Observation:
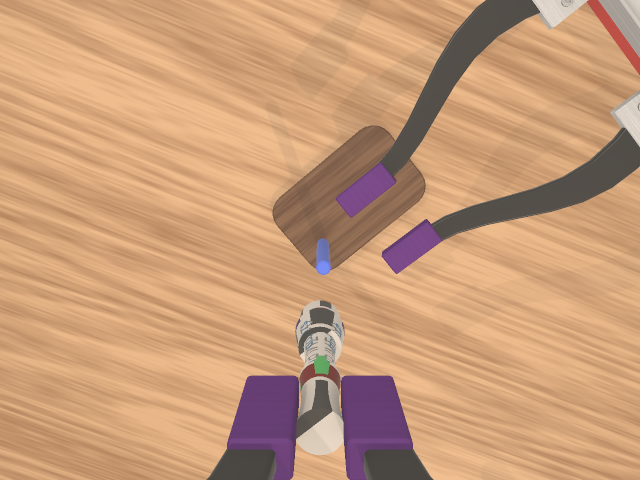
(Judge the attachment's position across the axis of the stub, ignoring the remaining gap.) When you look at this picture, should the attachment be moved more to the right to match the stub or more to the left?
right
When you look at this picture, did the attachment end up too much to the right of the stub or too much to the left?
left
